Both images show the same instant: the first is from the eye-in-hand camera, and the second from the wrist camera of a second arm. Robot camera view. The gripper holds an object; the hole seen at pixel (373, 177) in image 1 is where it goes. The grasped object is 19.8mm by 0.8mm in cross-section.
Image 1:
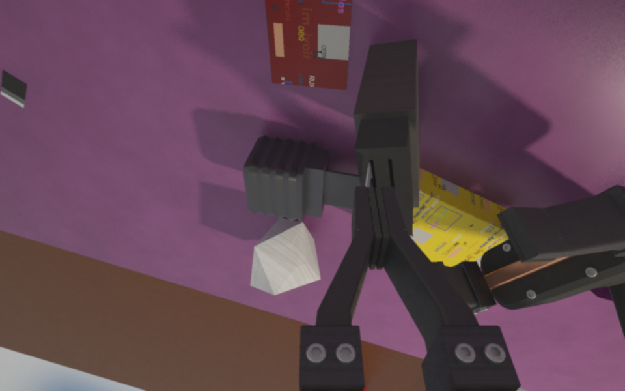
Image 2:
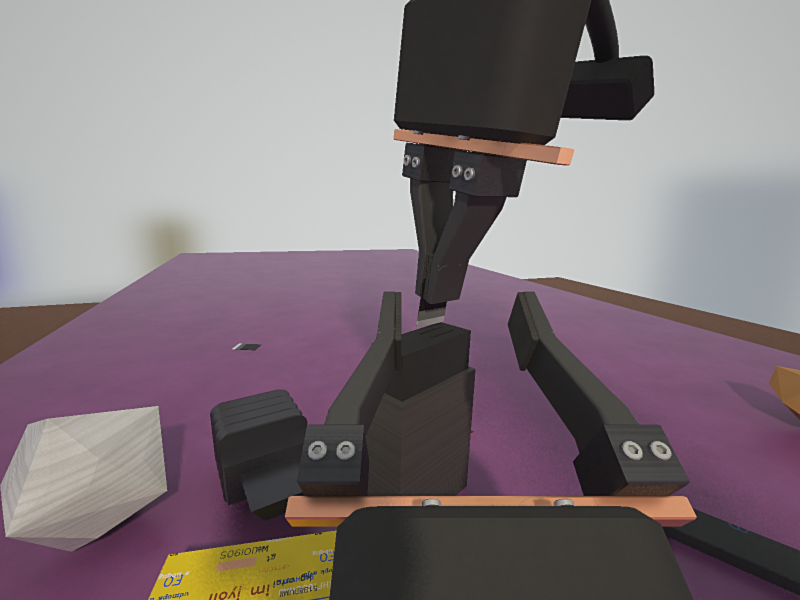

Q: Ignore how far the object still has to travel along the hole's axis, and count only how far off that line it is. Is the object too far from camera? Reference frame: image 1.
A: No
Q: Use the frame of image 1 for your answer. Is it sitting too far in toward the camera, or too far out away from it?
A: Too far in toward the camera
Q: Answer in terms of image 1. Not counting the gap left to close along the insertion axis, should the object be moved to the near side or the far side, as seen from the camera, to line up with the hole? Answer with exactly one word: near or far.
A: far
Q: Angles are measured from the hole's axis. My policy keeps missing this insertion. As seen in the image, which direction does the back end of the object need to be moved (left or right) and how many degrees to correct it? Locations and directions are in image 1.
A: Left, 11.6 degrees
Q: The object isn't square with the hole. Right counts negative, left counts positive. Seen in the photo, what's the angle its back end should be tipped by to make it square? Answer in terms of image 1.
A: 11.6°
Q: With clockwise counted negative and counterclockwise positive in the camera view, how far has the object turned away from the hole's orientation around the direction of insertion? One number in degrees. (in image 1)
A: -12.5°
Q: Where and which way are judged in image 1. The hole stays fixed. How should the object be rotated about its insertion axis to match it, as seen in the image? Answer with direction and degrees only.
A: counterclockwise 12.5 degrees
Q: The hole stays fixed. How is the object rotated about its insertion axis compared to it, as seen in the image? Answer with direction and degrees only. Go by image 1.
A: clockwise 12.5 degrees
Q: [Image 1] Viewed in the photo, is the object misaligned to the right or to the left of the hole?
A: Left
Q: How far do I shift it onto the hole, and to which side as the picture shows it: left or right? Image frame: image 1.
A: 2.8 mm to the right
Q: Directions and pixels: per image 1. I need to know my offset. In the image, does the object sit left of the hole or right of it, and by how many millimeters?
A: Left of it, 2.8 mm
